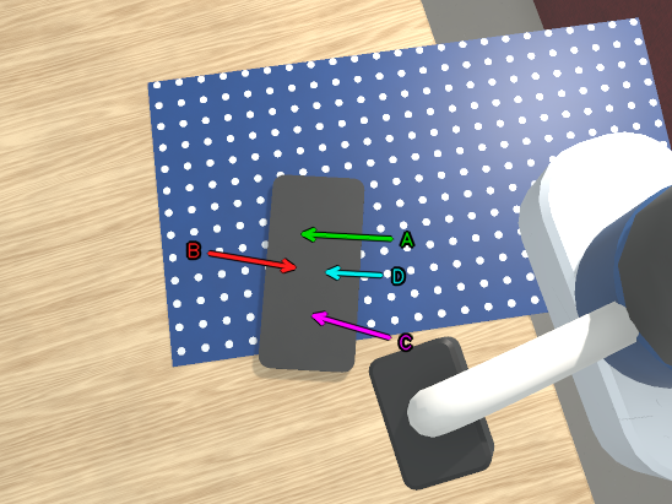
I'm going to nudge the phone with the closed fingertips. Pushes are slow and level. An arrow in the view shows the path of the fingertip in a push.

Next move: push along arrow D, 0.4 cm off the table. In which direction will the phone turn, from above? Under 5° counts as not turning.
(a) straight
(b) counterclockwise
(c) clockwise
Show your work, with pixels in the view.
The push goes from (380, 275) to (328, 272).
In the view, it goes mostly left.
The center of mass is at (313, 271).
The push's line passes through the center of mass.
Pushing left, through the center of mass, slides it with almost no turn.
Answer: a
